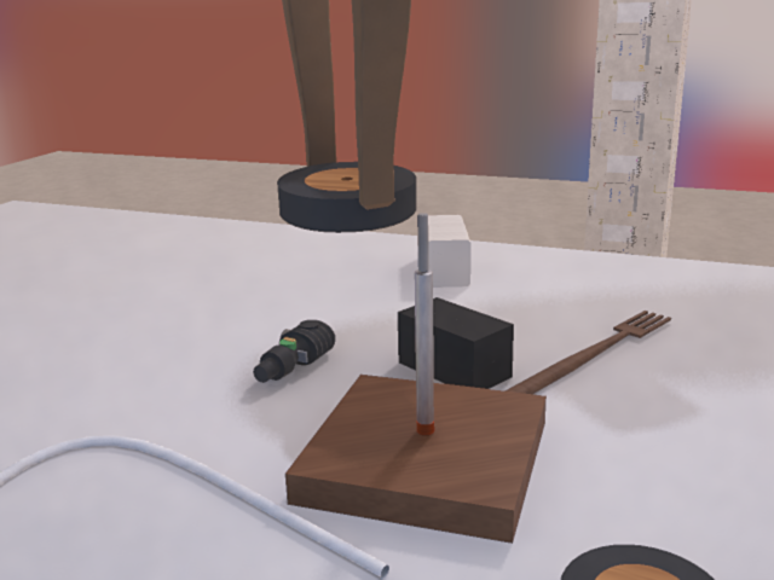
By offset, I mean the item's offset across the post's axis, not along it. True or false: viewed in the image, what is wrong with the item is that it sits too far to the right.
False
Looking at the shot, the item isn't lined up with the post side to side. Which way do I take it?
Right
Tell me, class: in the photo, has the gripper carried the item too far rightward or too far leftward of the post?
It has carried it too far leftward.
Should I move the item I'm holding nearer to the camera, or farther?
I should move it farther.
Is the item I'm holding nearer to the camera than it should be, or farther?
It's nearer than it should be.
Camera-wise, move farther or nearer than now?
Farther
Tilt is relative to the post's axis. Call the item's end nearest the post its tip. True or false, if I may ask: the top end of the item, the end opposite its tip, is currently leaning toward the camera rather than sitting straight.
True
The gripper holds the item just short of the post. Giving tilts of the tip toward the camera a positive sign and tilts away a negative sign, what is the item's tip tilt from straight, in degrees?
-2°
